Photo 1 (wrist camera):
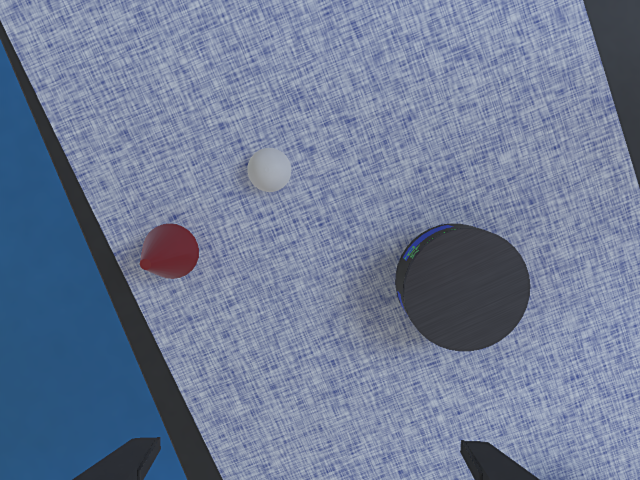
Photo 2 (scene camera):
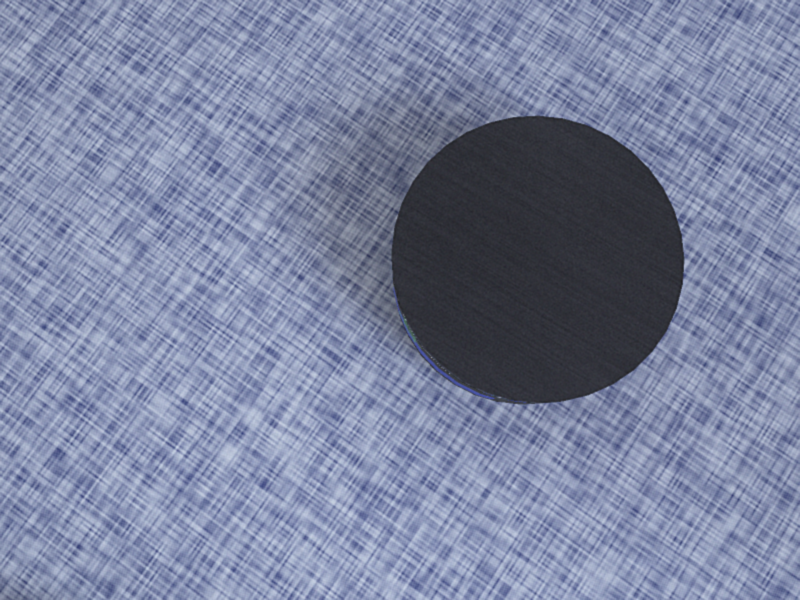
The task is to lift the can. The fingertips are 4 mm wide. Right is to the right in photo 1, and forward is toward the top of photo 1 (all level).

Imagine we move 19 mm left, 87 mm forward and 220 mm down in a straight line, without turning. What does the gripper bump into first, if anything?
The table
